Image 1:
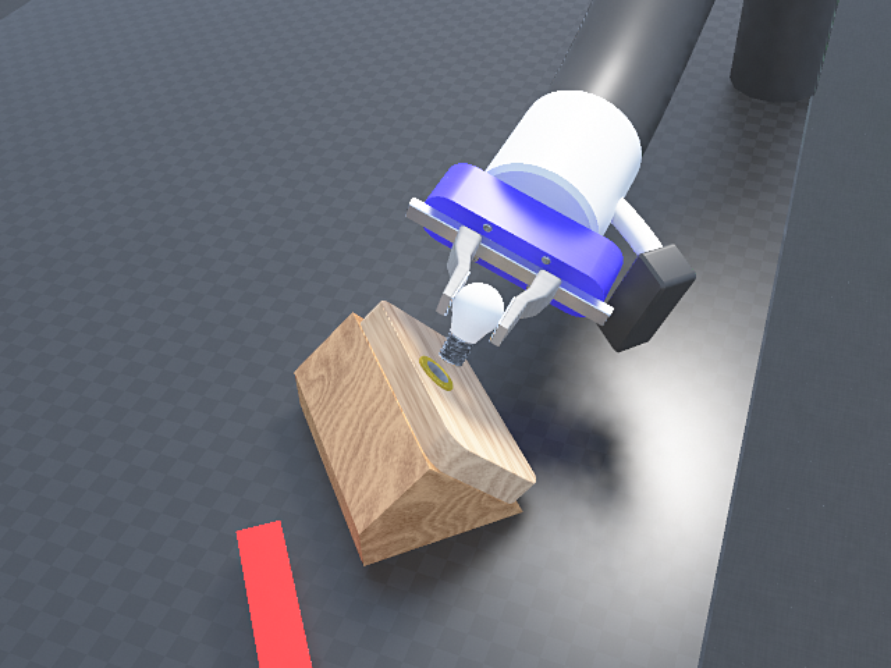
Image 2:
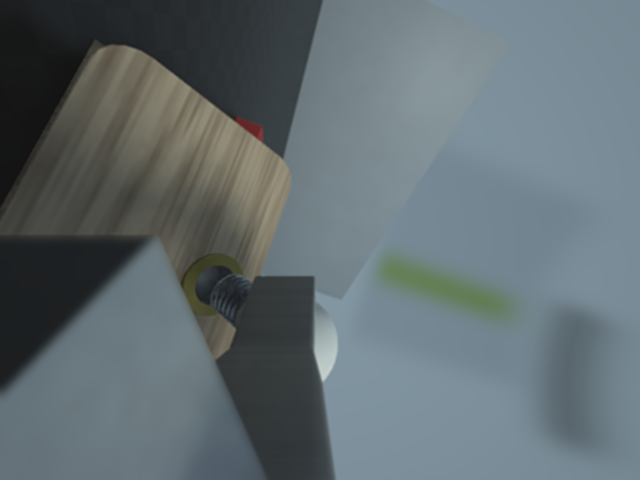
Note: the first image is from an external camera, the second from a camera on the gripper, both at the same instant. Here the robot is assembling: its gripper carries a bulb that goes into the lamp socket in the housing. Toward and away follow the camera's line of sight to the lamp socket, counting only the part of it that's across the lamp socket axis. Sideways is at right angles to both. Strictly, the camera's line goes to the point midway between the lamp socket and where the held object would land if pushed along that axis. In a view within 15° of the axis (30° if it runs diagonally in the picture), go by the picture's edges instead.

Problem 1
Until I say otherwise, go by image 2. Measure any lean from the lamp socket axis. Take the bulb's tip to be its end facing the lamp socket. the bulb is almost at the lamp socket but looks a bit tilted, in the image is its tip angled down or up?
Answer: its tip is angled up.

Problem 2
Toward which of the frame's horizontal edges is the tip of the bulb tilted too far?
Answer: Toward the top edge

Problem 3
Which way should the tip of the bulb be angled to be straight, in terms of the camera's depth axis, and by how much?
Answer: Away from the camera, 15°

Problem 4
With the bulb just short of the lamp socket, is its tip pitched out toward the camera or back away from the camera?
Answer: Out toward the camera

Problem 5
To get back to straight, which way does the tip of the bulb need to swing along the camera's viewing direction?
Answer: Away from the camera
